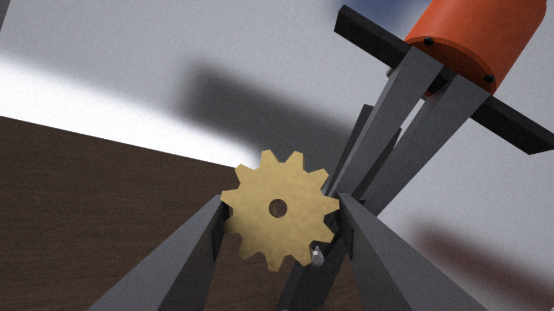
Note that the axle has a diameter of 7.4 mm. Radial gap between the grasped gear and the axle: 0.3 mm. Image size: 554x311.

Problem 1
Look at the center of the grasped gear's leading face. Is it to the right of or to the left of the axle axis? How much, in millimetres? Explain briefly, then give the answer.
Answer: Leading end at (283, 208), axle at (316, 259)
Gap along the axis ≈ 2.6 mm
Pushed straight on, it lands at (283, 208)
Its miss has a component of 32.5 px to the left
Scale that way ≈ 2.05 px/mm
Offset = 32.5 / 2.05 = 15.9 mm
=> Left, 15.9 mm
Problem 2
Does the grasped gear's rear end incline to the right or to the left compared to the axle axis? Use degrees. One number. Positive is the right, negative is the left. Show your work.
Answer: Leading end at (283, 208)
20 mm back along its center line: (278, 208)
If it were straight, that would be at (281, 208)
The difference has a component of 3.9 px to the left
At about 2.34 px/mm, that's 3.9 / 2.34 = 1.7 mm
Its rear end leans asin(1.7 / 20) = 5° that way, so its leading end points to the right
=> -5
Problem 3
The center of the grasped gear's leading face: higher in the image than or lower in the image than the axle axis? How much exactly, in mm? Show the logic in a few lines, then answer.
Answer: Leading end at (283, 208), axle at (316, 259)
Gap along the axis ≈ 2.6 mm
Pushed straight on, it lands at (283, 208)
Its miss has a component of 51.2 px toward the top of the picture
Scale that way ≈ 2.09 px/mm
Offset = 51.2 / 2.09 = 24.5 mm
=> Higher, 24.5 mm
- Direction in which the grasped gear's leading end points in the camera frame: [0.13, 0.16, 0.98]
